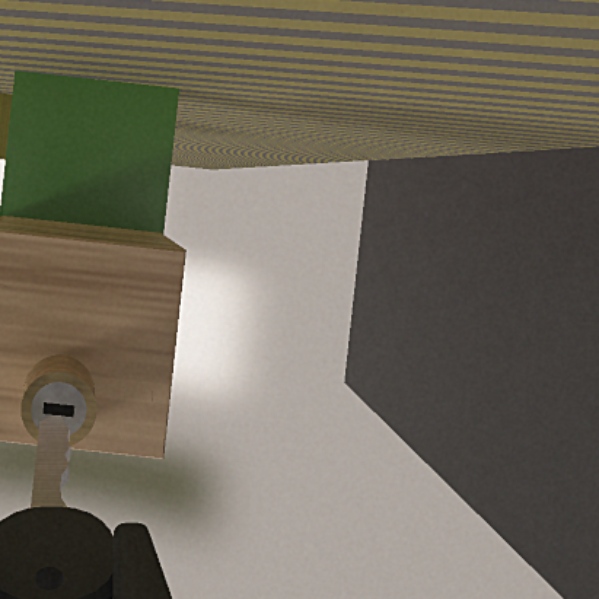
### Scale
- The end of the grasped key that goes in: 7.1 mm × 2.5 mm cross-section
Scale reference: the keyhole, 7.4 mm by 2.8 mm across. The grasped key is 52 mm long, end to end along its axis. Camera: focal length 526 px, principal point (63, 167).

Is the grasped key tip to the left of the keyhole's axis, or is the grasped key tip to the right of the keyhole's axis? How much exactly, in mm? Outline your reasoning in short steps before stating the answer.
Leading end at (56, 421), keyhole at (58, 409)
Gap along the axis ≈ 6.4 mm
Pushed straight in, it lands at (56, 408)
Its miss has a component of 2.2 px to the left
Scale that way ≈ 4.23 px/mm
Offset = 2.2 / 4.23 = 0.5 mm
Final answer: 0.5 mm left
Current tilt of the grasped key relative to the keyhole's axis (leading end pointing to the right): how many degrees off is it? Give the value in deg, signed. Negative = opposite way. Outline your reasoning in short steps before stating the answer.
Leading end at (56, 421)
30 mm back along its center line: (52, 506)
If it were straight, that would be at (53, 507)
The difference has a component of 0.9 px to the left
At about 5.98 px/mm, that's 0.9 / 5.98 = 0.2 mm
Its rear end leans asin(0.2 / 30) = 0° that way
Final answer: 0
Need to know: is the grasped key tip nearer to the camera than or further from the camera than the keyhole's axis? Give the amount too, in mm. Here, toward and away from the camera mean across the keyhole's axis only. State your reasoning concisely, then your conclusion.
Leading end at (56, 421), keyhole at (58, 409)
Gap along the axis ≈ 6.4 mm
Pushed straight in, it lands at (56, 408)
Its miss has a component of 1.7 px nearer to the camera
Scale that way ≈ 4.23 px/mm
Offset = 1.7 / 4.23 = 0.4 mm
Final answer: 0.4 mm nearer
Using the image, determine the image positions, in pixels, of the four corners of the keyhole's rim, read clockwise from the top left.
(43, 402), (74, 405), (73, 417), (42, 413)
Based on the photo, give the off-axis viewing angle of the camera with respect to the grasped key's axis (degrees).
25
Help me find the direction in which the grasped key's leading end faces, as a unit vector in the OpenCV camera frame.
[0.00, 0.01, 1.00]
